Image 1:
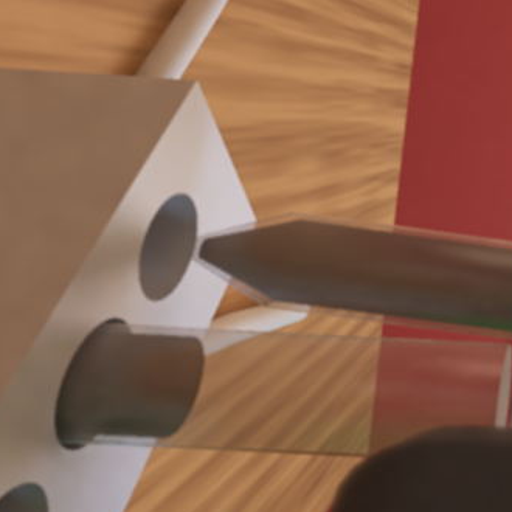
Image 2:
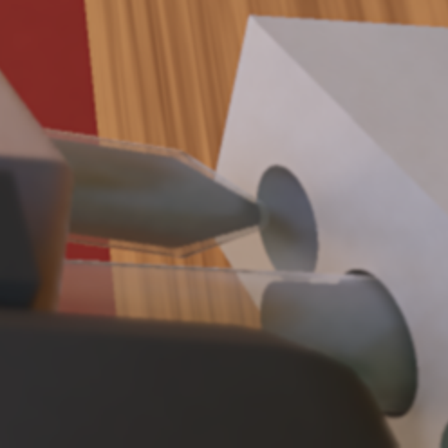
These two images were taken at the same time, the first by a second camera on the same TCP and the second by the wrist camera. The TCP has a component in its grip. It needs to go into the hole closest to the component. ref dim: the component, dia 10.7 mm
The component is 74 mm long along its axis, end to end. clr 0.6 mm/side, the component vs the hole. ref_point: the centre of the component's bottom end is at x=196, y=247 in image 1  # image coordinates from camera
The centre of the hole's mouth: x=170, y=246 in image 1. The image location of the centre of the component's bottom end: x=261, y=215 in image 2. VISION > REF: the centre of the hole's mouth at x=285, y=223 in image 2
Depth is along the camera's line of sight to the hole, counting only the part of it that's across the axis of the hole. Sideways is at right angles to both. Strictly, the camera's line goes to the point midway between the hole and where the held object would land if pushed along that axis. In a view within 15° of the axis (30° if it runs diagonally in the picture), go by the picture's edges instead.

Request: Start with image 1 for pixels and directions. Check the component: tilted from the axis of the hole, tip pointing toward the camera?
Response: yes

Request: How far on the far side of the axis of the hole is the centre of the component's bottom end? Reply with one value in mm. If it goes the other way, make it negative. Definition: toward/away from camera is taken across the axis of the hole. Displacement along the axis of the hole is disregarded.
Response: 0.7

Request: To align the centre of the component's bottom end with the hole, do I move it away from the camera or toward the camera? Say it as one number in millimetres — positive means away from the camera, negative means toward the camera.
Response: -0.7

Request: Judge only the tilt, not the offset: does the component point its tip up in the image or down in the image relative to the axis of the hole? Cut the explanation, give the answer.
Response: up

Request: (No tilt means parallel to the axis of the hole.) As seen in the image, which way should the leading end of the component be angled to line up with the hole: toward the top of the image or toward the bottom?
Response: bottom

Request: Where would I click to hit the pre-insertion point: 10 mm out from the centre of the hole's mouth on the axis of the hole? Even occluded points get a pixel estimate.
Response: x=258, y=250

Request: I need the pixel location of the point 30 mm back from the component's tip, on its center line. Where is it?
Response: x=457, y=282

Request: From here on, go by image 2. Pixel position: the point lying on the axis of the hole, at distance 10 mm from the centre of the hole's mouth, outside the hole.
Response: x=195, y=218

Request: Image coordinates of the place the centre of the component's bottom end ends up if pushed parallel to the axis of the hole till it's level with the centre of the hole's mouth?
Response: x=284, y=216

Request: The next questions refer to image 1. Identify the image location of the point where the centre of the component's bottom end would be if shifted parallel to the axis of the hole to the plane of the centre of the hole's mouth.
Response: x=173, y=246

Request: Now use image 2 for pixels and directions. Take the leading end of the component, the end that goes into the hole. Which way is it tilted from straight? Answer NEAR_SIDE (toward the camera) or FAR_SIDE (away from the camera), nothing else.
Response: FAR_SIDE

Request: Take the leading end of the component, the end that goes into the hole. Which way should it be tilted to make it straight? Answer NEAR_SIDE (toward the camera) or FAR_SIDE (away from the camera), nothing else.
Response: NEAR_SIDE
